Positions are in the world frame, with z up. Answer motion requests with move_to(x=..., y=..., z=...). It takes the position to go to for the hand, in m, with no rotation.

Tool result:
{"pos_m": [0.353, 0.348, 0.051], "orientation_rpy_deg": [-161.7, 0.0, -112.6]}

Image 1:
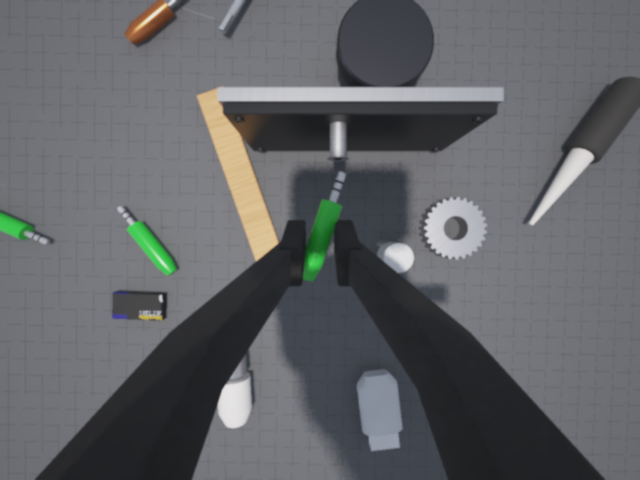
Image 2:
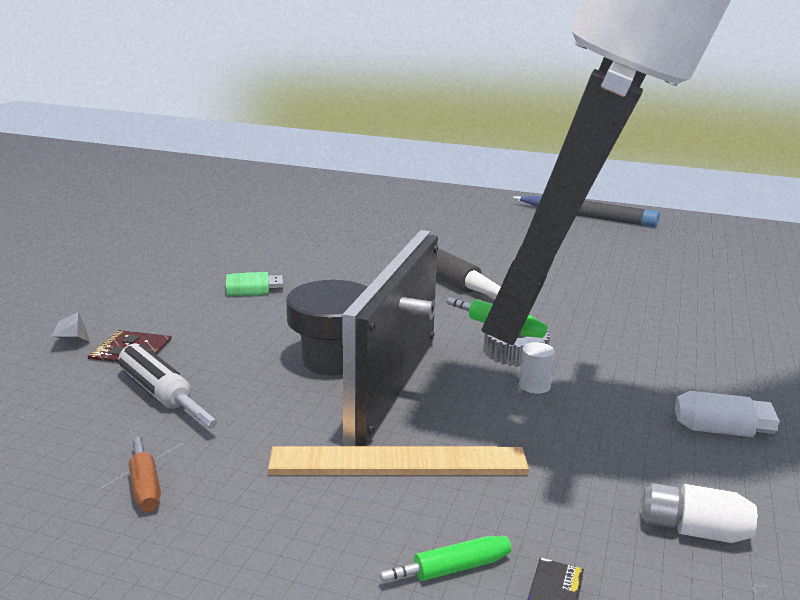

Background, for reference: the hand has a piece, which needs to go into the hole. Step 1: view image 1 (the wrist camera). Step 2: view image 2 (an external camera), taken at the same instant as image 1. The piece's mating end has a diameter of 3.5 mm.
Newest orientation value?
[-161.7, 0.0, -112.6]
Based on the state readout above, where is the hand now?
[0.353, 0.348, 0.051]
